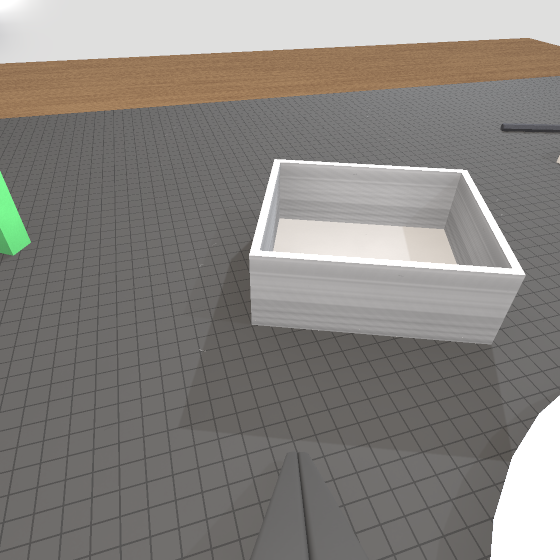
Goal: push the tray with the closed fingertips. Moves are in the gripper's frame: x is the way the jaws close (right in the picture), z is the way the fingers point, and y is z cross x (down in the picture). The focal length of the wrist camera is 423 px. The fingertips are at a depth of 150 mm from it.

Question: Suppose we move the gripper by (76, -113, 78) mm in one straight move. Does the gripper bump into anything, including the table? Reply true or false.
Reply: true

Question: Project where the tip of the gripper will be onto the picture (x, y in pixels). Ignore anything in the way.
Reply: (435, 185)

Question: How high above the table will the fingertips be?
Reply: 46 mm
